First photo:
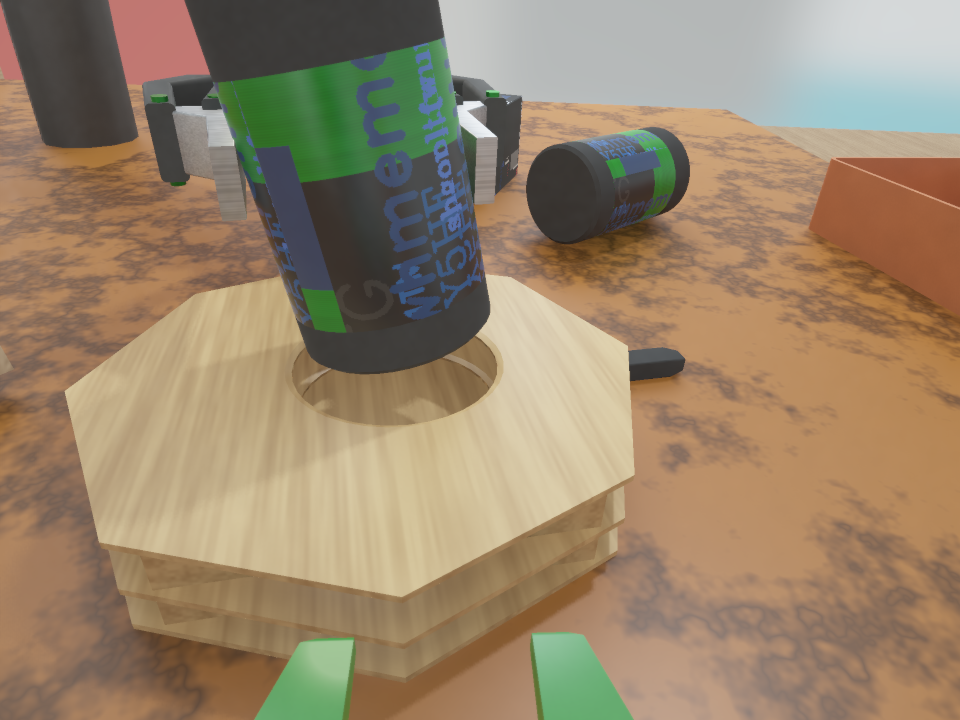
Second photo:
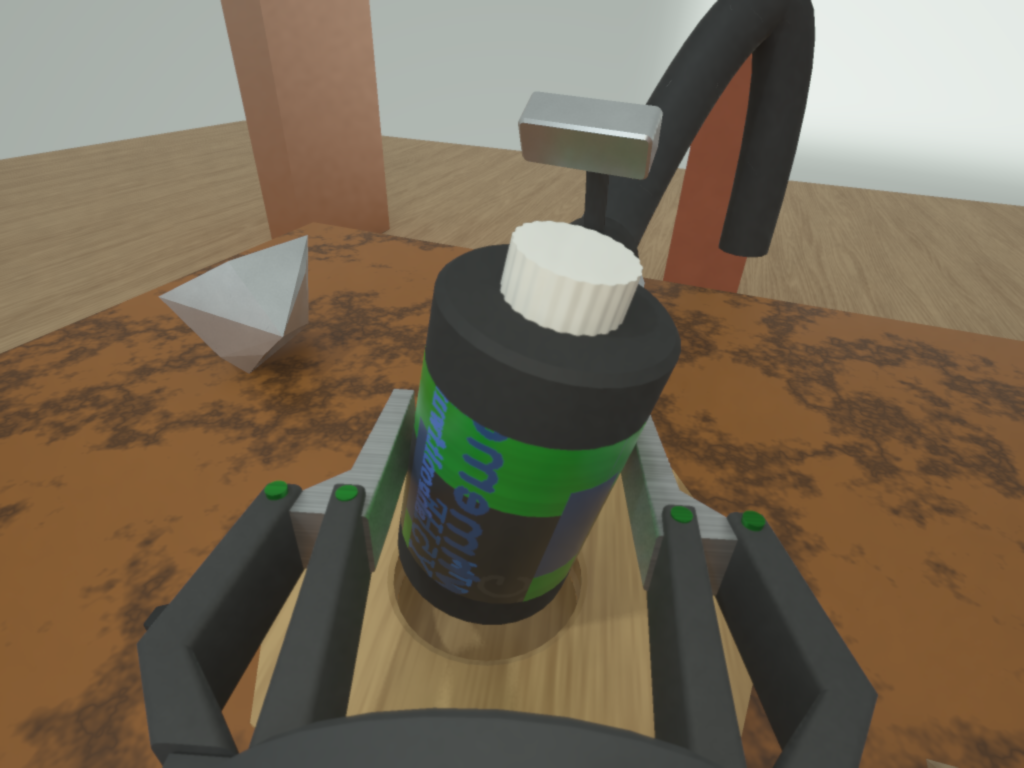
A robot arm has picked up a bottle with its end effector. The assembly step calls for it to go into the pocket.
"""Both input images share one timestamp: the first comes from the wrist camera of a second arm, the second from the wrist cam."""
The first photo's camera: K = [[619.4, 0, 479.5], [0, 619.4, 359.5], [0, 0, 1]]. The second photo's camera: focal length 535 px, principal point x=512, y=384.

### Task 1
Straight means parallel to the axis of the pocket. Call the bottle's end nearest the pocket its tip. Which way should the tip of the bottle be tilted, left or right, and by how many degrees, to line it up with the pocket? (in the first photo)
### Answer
Left, 11 degrees
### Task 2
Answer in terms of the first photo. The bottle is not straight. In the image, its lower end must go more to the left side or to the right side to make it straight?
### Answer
left
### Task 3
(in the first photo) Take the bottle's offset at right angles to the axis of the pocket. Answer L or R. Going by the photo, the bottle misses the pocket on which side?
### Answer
R
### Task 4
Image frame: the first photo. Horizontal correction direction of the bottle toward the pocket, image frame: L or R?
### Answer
L
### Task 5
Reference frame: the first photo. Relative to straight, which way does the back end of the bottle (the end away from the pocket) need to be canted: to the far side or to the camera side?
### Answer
Camera side
